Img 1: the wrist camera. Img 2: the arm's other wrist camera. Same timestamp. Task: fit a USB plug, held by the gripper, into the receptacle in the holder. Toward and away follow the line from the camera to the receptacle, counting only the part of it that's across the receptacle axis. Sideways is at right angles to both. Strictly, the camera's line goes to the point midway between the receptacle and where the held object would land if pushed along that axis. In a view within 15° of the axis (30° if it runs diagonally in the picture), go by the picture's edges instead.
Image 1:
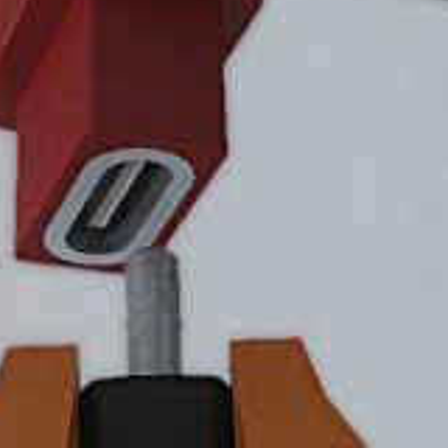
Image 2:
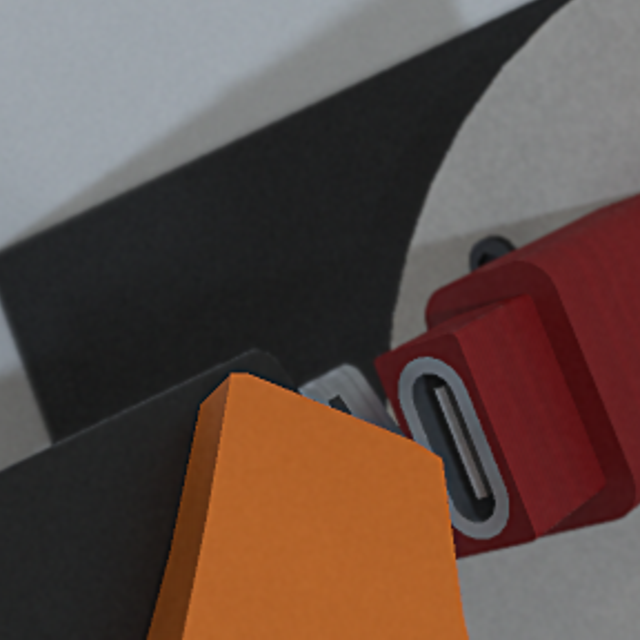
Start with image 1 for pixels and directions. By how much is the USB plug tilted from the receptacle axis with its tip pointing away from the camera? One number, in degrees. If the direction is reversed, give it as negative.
0

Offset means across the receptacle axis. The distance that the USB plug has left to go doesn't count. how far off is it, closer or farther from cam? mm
farther, 3 mm

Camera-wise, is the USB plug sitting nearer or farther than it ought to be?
farther

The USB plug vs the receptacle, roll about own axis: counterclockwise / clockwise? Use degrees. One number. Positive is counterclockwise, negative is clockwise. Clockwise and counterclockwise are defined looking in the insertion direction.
19

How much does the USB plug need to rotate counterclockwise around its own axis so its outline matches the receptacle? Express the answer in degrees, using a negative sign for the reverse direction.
-19
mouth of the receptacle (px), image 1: (117, 207)
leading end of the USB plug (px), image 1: (153, 287)
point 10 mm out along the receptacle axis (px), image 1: (119, 423)
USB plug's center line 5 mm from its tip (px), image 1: (155, 393)
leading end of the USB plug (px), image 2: (381, 425)
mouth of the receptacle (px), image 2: (453, 447)
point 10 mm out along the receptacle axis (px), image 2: (347, 514)
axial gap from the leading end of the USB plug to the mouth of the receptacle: 2 mm
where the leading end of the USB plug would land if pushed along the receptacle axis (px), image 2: (404, 412)
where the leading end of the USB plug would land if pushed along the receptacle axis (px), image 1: (152, 242)
